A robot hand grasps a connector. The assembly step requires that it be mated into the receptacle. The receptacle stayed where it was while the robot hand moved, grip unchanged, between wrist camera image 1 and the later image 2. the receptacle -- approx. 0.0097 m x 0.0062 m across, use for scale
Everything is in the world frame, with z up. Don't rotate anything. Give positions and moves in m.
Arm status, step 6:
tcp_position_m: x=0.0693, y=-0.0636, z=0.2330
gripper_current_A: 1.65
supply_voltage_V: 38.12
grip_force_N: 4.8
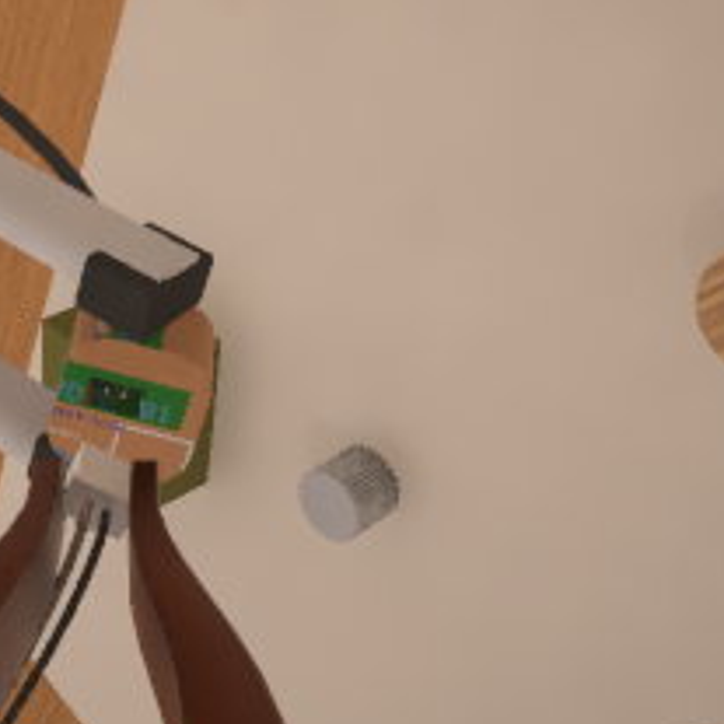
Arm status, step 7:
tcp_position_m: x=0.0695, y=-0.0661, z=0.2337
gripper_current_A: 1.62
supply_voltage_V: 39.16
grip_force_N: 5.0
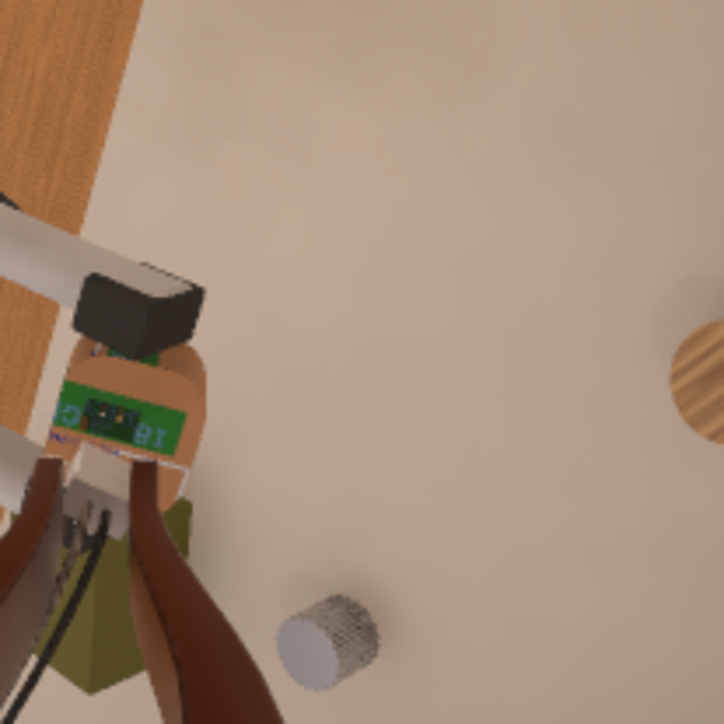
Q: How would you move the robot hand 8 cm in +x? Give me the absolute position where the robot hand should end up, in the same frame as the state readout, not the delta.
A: x=0.1495, y=-0.0661, z=0.2337

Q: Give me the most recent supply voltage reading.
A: 39.16 V
